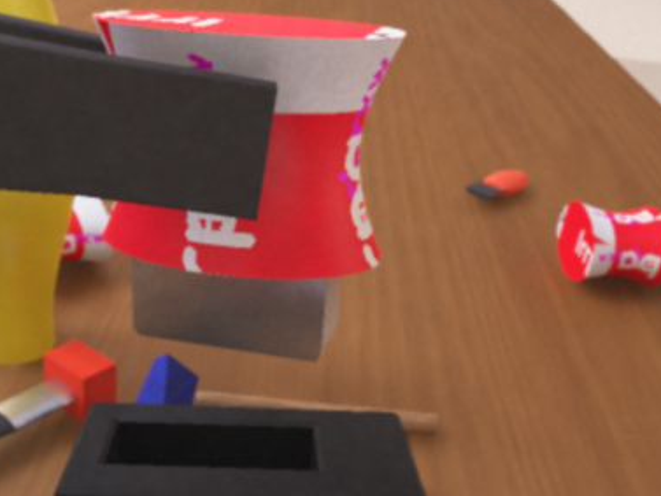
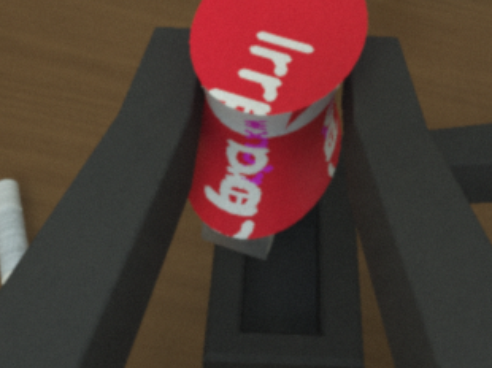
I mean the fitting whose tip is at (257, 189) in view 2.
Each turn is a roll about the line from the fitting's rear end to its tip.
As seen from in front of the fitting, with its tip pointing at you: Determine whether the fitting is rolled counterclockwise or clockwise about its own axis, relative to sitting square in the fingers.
counterclockwise
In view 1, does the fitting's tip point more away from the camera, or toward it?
away
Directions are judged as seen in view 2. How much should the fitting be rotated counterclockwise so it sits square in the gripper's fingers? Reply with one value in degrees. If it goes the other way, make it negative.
15
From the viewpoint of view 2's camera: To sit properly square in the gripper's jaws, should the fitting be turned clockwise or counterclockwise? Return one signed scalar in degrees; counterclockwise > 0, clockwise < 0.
15
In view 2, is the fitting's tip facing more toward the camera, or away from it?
away
